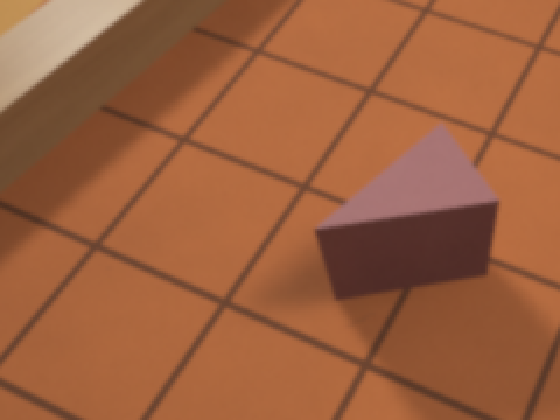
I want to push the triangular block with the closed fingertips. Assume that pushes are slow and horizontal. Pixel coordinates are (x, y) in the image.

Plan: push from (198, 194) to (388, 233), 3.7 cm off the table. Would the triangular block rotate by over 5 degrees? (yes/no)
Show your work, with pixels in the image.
In the image, it goes mostly right.
The center of mass is at (420, 224). Projected to the push's height, it's at (420, 192).
The push's line passes below the center of mass.
Pushing right, below the center of mass, turns it counterclockwise.
Answer: yes
